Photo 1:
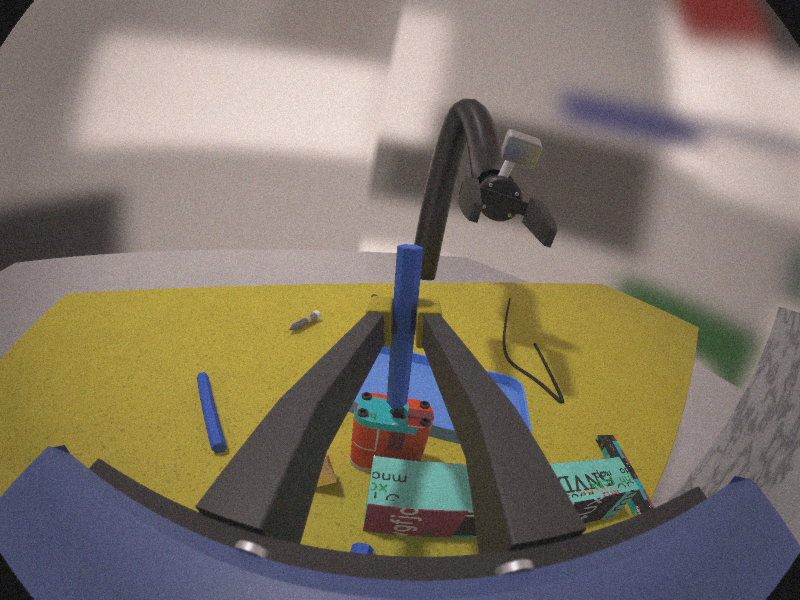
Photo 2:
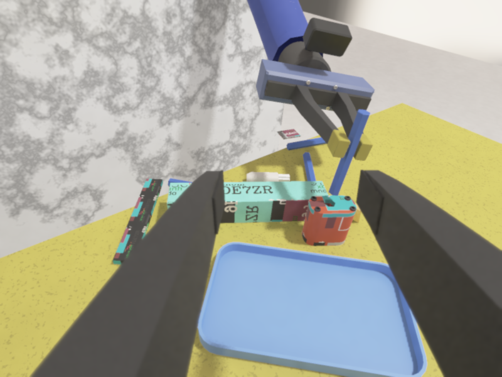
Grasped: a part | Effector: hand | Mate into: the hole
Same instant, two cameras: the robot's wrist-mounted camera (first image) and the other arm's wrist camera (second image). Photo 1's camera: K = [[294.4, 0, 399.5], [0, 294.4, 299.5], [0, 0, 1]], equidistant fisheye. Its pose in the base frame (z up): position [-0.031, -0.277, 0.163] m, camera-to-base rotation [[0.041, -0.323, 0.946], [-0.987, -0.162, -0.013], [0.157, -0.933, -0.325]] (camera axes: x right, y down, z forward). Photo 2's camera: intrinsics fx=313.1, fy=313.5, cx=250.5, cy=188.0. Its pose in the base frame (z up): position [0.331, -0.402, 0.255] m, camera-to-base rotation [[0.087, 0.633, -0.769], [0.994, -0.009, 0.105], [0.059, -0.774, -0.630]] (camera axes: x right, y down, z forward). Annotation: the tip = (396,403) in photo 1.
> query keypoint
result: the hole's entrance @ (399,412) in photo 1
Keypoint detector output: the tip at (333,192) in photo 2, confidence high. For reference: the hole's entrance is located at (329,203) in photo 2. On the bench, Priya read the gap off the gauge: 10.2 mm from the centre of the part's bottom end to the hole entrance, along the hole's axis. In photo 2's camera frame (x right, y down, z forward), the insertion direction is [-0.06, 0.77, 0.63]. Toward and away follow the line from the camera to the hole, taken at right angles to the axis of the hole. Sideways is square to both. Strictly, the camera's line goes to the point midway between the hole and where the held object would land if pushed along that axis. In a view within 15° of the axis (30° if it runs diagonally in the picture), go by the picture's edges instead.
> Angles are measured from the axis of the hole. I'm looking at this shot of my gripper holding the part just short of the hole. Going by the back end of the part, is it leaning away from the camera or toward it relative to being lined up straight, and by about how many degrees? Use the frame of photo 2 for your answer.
Away from the camera, 4°
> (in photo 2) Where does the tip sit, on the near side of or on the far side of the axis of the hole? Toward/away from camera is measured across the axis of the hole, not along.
far side
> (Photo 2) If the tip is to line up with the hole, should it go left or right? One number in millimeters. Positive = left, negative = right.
1
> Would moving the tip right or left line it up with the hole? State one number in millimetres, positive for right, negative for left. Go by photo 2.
-1
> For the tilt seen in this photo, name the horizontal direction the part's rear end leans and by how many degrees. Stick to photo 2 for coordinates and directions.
Right, 4°
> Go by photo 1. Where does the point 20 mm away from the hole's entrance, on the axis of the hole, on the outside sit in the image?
(405,385)
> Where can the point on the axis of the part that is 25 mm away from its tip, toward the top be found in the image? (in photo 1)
(400,366)
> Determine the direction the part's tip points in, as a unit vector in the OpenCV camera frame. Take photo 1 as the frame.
[-0.07, 0.93, 0.35]
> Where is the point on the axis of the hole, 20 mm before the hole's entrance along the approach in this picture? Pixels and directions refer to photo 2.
(334,187)
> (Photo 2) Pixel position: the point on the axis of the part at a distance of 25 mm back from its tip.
(341,172)
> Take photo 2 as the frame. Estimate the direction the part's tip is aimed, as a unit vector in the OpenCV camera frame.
[-0.14, 0.79, 0.60]
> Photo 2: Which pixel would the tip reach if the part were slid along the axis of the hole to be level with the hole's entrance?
(331,200)
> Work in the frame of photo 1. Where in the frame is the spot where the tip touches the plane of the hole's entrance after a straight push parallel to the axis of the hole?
(394,416)
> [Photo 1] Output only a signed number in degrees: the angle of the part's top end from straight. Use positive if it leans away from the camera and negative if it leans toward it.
-2
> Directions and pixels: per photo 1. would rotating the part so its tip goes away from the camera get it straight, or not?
no
